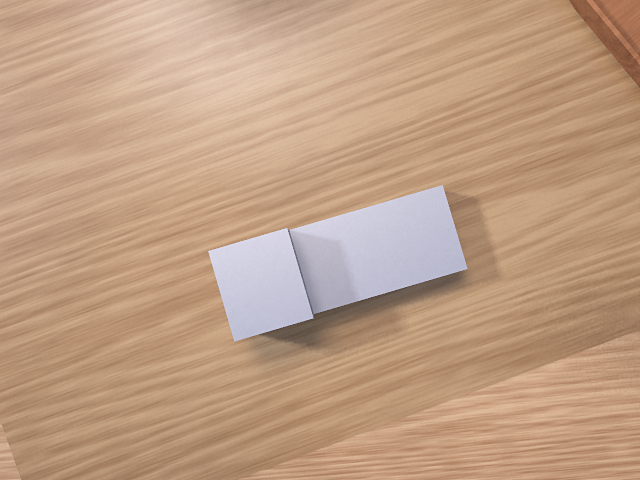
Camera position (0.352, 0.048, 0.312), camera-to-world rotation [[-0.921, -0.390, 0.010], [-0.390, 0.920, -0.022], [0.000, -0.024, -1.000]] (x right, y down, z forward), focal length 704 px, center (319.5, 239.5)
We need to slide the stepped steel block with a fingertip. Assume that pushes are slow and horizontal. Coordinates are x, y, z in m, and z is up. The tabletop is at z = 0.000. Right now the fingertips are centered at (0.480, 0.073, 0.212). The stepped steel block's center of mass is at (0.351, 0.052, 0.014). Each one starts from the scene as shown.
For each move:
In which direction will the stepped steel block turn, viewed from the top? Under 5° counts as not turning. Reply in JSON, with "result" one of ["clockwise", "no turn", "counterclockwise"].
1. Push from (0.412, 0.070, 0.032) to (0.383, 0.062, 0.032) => {"result": "no turn"}
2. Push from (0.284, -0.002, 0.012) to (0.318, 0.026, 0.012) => {"result": "no turn"}
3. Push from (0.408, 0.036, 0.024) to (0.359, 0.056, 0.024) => {"result": "counterclockwise"}
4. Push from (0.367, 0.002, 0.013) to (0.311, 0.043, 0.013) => {"result": "clockwise"}
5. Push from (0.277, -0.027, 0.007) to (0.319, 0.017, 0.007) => {"result": "no turn"}
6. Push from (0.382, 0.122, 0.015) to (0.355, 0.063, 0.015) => {"result": "no turn"}
